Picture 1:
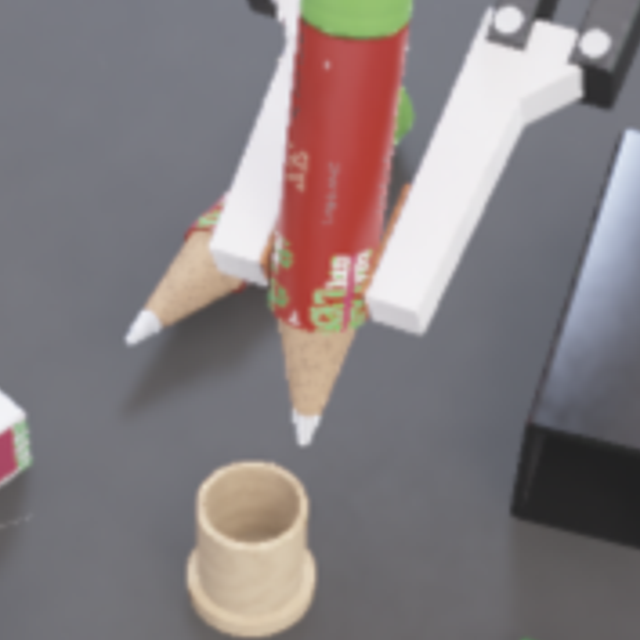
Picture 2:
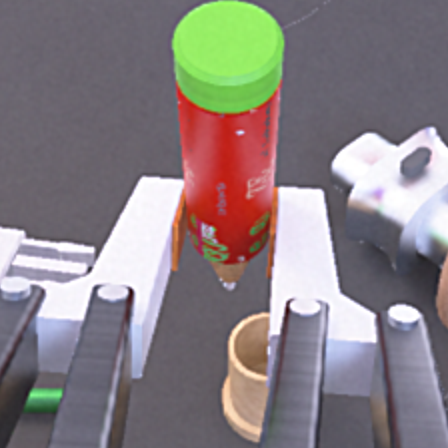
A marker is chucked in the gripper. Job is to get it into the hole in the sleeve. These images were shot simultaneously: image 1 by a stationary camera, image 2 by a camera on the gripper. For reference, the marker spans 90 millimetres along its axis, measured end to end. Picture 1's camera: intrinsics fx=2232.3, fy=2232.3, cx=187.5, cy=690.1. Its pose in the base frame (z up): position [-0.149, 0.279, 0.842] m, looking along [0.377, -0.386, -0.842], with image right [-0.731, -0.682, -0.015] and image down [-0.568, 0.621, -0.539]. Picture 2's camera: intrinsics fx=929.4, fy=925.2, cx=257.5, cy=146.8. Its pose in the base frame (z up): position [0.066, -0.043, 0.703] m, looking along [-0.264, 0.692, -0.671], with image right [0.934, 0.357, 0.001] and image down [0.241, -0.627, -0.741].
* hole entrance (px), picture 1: (252, 504)
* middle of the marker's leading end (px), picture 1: (303, 441)
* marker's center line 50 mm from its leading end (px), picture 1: (332, 194)
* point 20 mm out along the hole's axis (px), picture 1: (253, 436)
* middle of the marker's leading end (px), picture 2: (229, 286)
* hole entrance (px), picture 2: (269, 345)
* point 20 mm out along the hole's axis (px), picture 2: (270, 295)
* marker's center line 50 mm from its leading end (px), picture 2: (229, 174)
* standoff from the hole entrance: 23 mm
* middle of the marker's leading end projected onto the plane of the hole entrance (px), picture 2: (231, 345)
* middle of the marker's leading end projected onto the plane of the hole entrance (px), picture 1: (300, 520)
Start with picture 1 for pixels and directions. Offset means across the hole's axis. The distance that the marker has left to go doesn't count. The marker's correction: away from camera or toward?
Away from the camera.
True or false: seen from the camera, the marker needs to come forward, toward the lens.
False
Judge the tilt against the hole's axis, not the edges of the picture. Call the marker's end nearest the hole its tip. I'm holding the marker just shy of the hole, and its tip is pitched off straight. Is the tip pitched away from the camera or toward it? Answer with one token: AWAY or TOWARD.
TOWARD
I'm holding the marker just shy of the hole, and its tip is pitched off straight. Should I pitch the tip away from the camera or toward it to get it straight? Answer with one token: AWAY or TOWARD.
AWAY
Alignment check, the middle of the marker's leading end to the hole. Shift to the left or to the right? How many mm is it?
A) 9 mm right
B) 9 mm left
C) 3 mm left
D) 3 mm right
B
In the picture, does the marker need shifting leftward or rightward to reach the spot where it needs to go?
It needs shifting leftward.
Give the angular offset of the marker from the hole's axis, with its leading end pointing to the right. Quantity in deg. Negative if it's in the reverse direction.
-4
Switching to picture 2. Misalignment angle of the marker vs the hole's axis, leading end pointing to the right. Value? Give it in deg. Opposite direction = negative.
-1
